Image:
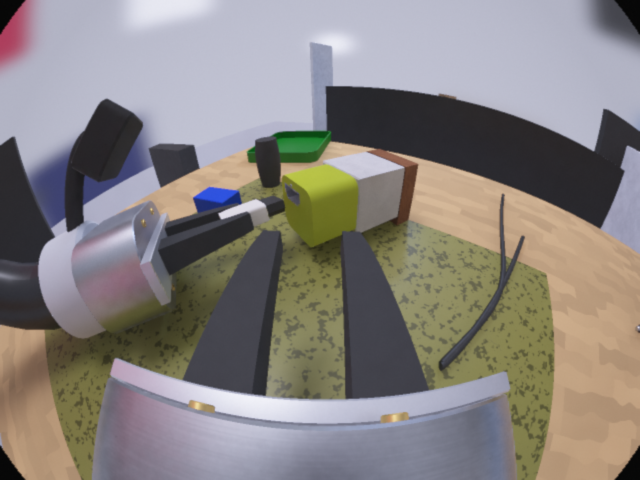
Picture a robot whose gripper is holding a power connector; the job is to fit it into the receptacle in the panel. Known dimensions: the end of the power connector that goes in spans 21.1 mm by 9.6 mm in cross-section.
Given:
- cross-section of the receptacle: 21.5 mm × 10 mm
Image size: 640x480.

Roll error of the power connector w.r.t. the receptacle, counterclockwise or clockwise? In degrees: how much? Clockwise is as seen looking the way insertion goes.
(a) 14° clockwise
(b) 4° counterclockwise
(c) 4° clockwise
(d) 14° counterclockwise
d

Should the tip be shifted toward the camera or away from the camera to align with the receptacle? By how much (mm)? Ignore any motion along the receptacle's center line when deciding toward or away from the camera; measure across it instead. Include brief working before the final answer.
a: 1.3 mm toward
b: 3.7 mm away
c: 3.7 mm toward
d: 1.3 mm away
Tip at (279, 203), receptacle at (292, 195)
Gap along the axis ≈ 9.8 mm
Pushed straight in, it lands at (291, 199)
Its miss has a component of 1.8 px away from the camera
Scale that way ≈ 0.49 px/mm
Offset = 1.8 / 0.49 = 3.7 mm
So: c

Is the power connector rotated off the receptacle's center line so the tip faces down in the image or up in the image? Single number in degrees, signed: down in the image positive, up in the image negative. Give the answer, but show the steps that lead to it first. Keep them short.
Tip at (279, 203)
20 mm back along its center line: (254, 212)
If it were straight, that would be at (253, 212)
The difference has a component of 0.6 px down in the image
At about 1.42 px/mm, that's 0.6 / 1.42 = 0.4 mm
Its back end leans asin(0.4 / 20) = 1° that way, so its tip points up in the image
So: -1

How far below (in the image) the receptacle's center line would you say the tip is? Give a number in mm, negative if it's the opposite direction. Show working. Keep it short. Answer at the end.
Tip at (279, 203), receptacle at (292, 195)
Gap along the axis ≈ 9.8 mm
Pushed straight in, it lands at (291, 199)
Its miss has a component of 3.9 px down in the image
Scale that way ≈ 1.36 px/mm
Offset = 3.9 / 1.36 = 2.9 mm
So: 2.9

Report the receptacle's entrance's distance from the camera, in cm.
17.2 cm

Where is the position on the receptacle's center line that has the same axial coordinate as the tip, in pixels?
(279, 199)
